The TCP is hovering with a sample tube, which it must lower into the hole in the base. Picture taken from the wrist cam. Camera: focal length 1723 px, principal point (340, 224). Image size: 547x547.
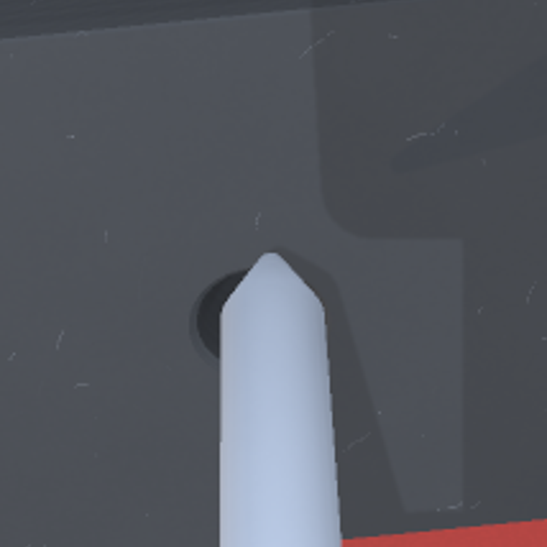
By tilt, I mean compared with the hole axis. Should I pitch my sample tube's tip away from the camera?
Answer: Yes.

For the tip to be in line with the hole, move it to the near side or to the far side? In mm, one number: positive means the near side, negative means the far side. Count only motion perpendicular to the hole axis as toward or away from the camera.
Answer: -12.6

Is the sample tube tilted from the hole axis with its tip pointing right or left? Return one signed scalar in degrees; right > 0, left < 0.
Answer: 0
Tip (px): (270, 262)
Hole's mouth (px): (260, 325)
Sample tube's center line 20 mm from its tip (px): (275, 398)
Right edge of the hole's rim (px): (323, 323)
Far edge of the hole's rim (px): (262, 375)
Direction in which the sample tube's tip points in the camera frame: [-0.05, -0.59, 0.81]
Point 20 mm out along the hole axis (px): (263, 449)
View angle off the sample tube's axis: 37°
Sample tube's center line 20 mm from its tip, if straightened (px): (276, 389)
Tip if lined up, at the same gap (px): (261, 364)
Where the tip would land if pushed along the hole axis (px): (269, 226)
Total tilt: 3°
